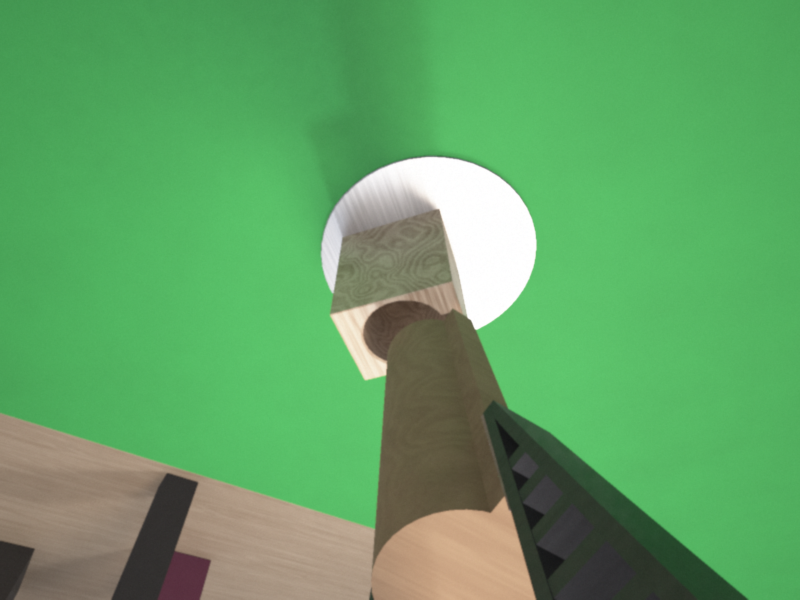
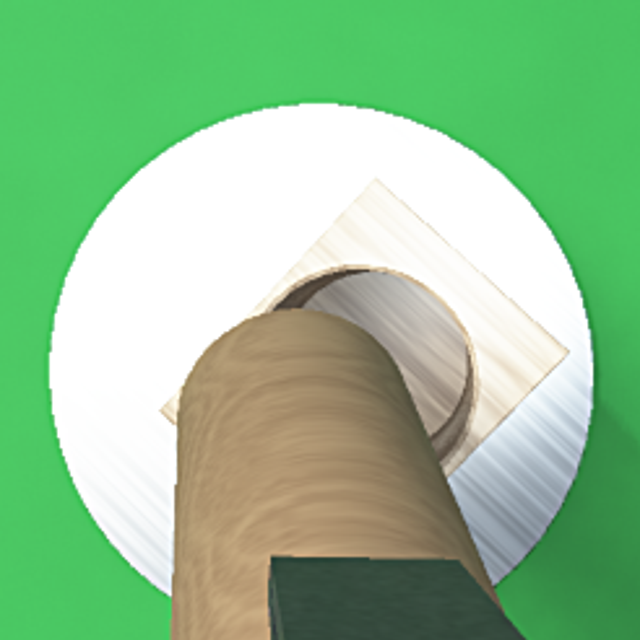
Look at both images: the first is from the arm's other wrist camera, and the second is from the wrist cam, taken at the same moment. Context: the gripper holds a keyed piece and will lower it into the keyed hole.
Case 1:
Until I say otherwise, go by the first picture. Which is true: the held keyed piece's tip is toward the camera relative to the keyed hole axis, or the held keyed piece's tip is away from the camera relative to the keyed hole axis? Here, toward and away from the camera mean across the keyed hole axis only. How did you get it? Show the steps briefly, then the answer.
Tip at (430, 360), keyed hole at (405, 335)
Gap along the axis ≈ 14.3 mm
Pushed straight in, it lands at (428, 335)
Its miss has a component of 1.6 px away from the camera
Scale that way ≈ 1.84 px/mm
Offset = 1.6 / 1.84 = 0.9 mm
Final answer: Away
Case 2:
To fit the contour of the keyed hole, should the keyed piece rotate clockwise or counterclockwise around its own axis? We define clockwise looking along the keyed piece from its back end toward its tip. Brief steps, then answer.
Across its tip, its midline runs from (393, 339) to (466, 380)
Matched to the keyed hole, that would run from (417, 321) to (442, 396)
So it's rolled about 40° counterclockwise
Final answer: Clockwise
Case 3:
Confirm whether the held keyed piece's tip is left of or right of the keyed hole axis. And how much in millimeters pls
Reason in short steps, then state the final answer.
Tip at (430, 360), keyed hole at (405, 335)
Gap along the axis ≈ 14.3 mm
Pushed straight in, it lands at (428, 335)
Its miss has a component of 22.8 px right
Scale that way ≈ 2.45 px/mm
Offset = 22.8 / 2.45 = 9.3 mm
Final answer: 9.3 mm right
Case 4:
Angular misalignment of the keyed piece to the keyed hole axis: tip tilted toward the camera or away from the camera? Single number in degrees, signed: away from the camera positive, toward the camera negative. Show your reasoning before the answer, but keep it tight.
If it were straight, the keyed piece would be seen about 44° from end-on
It's seen about 24° from end-on
Its back end leans 44 - 24 = 20° toward the camera, so its tip points away from the camera
Final answer: 20
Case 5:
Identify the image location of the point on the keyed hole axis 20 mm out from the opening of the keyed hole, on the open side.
(406, 370)
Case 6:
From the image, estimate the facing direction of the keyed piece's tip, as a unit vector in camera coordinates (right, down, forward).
[0.00, -0.30, 0.96]
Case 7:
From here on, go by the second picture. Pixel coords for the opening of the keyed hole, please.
(358, 382)
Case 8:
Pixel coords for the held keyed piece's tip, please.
(293, 419)
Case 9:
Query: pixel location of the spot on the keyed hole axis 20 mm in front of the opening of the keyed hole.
(348, 393)
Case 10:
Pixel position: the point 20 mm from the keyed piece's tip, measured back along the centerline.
(305, 480)
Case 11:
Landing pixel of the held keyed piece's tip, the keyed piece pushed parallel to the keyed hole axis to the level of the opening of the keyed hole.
(304, 409)
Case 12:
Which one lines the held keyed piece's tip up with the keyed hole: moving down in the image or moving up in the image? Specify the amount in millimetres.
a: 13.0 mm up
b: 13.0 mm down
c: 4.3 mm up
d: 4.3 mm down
c
